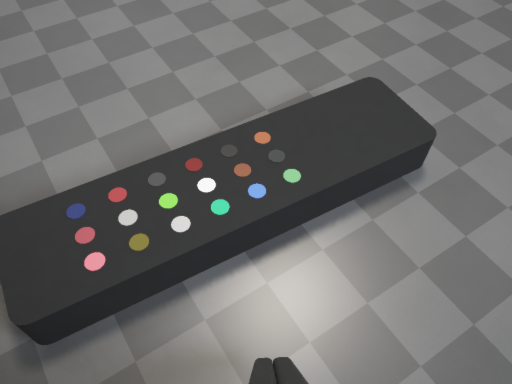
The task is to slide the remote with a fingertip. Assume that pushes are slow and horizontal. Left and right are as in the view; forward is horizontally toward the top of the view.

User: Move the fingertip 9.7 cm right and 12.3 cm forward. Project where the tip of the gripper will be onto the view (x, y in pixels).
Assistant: (467, 105)

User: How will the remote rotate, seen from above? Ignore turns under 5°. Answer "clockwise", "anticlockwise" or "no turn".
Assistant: no turn
